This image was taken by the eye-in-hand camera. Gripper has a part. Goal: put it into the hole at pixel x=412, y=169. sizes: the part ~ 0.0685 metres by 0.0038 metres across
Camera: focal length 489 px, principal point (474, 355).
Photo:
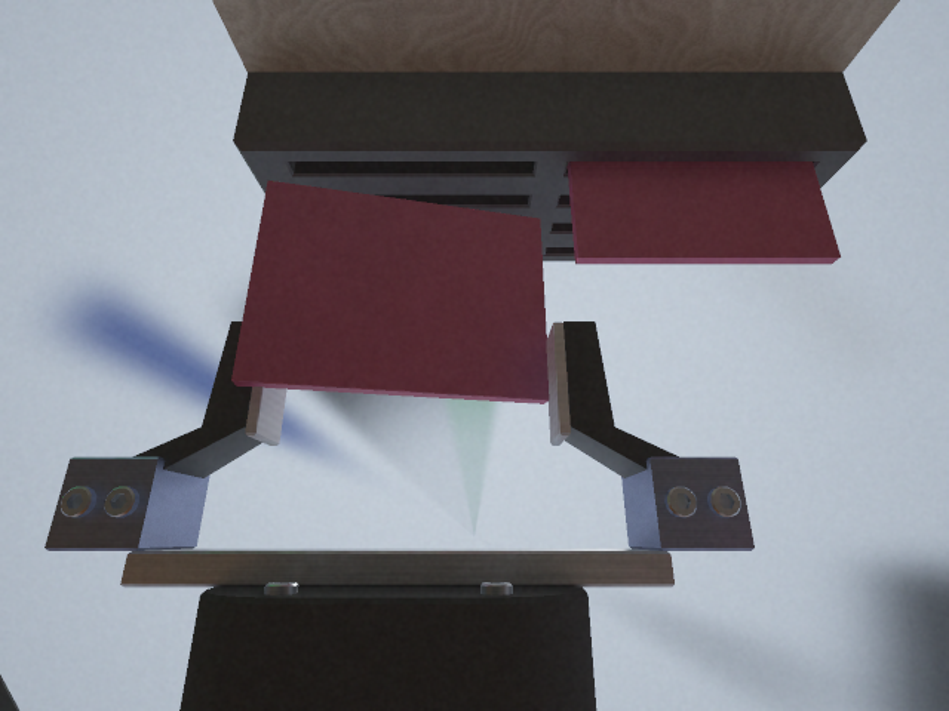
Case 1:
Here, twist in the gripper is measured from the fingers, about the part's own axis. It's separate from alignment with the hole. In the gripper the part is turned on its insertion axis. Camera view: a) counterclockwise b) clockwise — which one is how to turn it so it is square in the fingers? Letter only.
a

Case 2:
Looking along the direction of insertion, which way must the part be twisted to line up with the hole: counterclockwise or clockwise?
counterclockwise

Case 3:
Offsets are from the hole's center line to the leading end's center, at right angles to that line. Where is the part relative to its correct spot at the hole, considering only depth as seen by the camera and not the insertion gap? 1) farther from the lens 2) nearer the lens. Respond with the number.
2

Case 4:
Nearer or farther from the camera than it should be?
nearer
